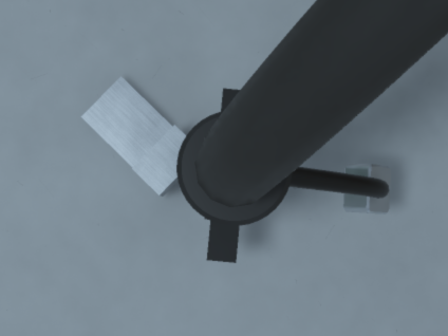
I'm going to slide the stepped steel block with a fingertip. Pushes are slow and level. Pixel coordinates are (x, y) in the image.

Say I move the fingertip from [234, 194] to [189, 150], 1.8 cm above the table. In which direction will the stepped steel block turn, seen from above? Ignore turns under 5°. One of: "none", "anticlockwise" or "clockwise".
anticlockwise
